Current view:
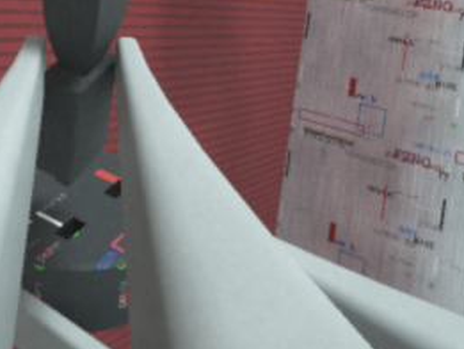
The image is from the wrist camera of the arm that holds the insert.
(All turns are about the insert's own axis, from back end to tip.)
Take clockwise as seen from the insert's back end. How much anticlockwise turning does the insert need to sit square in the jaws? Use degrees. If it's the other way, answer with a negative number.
30
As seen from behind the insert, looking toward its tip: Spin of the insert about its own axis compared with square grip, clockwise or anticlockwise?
Clockwise
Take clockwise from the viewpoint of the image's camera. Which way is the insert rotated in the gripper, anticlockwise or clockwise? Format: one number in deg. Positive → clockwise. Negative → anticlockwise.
30
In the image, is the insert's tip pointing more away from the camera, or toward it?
Away
